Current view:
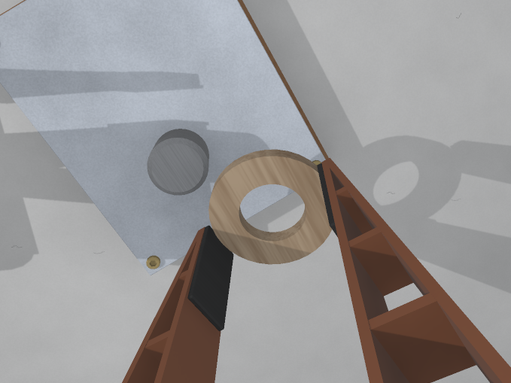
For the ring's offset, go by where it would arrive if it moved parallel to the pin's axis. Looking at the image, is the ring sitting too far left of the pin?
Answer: No
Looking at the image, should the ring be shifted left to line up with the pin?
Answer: Yes
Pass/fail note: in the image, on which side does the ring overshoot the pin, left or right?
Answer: Right
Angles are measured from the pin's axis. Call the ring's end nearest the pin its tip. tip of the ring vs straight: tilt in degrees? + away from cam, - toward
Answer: -9°
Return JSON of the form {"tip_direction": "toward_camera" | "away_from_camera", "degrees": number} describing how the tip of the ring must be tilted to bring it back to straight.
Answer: {"tip_direction": "away_from_camera", "degrees": 9}
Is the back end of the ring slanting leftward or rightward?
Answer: It slants leftward.
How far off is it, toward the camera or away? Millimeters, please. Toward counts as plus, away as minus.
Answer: -16.4 mm
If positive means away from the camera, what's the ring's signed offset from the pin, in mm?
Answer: +16.4 mm
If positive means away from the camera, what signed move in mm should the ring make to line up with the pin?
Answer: -16.4 mm
